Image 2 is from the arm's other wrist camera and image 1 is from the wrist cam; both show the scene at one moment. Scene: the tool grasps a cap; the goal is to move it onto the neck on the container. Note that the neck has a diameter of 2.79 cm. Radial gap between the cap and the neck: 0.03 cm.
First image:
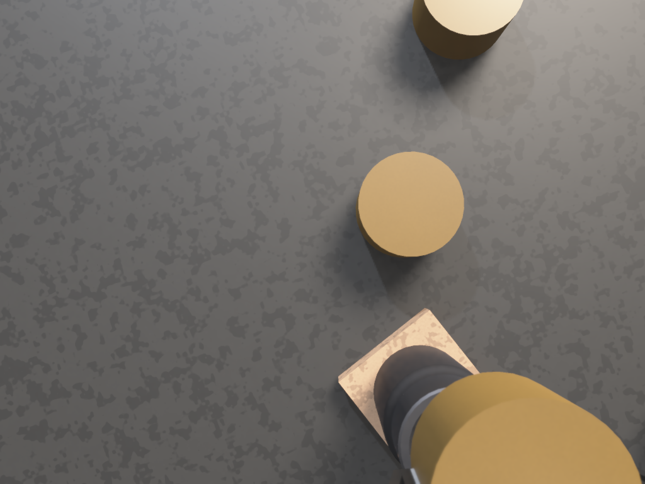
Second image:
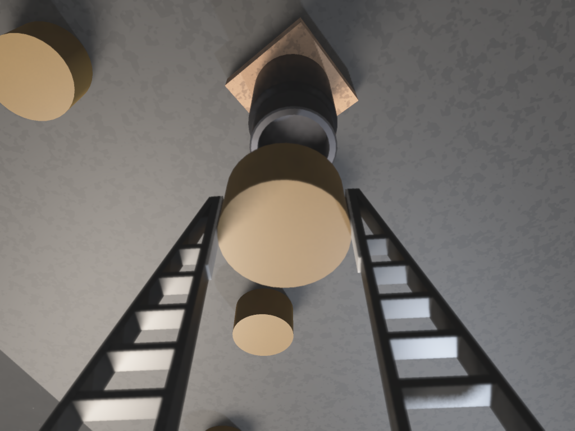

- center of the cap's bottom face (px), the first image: [496, 458]
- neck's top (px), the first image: [458, 447]
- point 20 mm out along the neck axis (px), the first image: [482, 483]
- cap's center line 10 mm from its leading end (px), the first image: [514, 479]
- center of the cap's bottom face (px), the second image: [284, 195]
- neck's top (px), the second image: [293, 149]
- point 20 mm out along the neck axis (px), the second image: [294, 180]
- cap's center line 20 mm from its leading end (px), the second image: [284, 237]
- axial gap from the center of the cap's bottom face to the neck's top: 2.01 cm
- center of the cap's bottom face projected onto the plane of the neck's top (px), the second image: [285, 163]
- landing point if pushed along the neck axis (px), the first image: [469, 425]
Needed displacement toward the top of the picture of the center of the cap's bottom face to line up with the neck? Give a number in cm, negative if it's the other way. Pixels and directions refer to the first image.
-0.49
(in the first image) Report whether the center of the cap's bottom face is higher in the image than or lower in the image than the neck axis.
higher
